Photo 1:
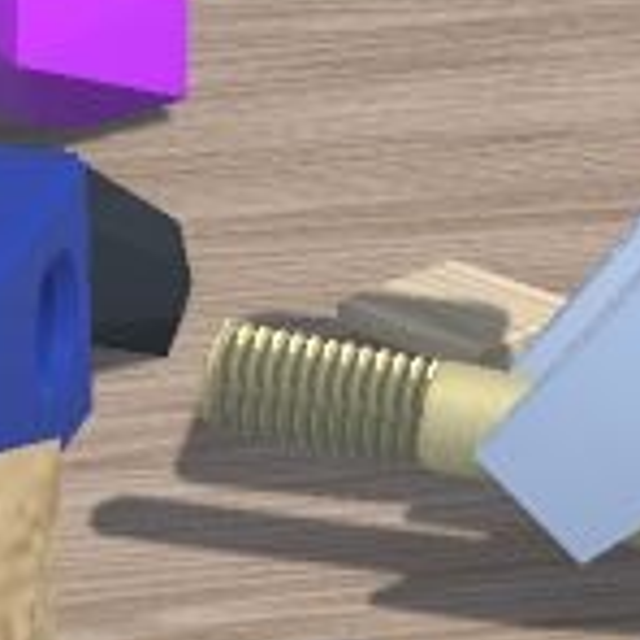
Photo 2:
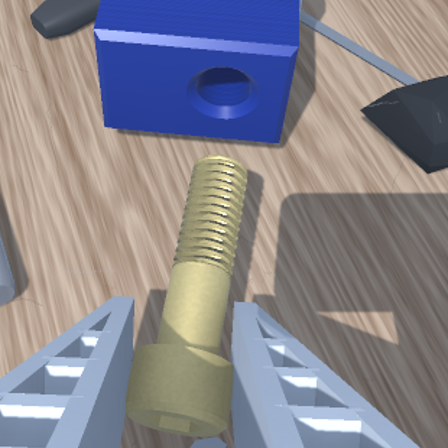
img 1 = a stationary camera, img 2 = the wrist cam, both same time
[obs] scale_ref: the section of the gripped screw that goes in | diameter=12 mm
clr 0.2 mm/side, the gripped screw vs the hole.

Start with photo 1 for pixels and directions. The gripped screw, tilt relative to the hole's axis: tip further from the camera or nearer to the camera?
Further
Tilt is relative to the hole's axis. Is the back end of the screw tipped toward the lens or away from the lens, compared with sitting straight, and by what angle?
Toward the lens, 2°
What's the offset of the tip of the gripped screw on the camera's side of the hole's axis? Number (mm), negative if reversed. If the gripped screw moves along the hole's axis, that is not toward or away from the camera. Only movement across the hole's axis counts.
-2.7
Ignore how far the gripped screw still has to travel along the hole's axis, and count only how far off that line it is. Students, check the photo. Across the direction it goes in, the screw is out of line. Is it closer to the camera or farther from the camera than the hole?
Farther
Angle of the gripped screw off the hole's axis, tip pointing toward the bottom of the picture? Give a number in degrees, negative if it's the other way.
-6
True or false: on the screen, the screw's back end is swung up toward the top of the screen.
False
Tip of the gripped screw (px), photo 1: (217, 371)
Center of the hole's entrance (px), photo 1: (56, 323)
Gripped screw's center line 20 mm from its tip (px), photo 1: (395, 406)
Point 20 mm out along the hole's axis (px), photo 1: (237, 337)
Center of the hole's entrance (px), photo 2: (223, 93)
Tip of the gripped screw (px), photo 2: (220, 169)
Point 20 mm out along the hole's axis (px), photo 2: (216, 165)
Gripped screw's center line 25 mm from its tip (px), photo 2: (200, 277)
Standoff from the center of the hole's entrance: 17.5 mm
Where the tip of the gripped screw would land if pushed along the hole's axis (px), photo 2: (226, 108)
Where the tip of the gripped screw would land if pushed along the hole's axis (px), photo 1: (60, 359)
